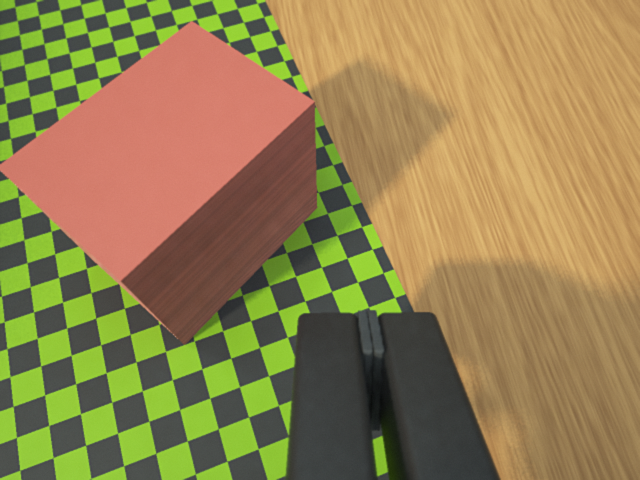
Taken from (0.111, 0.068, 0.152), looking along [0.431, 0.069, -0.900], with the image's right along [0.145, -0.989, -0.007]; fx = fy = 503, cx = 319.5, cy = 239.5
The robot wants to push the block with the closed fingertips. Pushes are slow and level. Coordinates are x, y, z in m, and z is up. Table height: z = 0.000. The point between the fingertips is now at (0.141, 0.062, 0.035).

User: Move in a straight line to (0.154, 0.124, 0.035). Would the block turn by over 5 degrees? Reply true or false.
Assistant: true

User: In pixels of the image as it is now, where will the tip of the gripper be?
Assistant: (130, 260)

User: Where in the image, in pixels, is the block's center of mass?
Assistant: (188, 191)

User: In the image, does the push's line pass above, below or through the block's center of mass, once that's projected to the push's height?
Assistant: Below it

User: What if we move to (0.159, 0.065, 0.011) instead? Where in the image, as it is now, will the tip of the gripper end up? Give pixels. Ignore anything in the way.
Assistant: (358, 304)
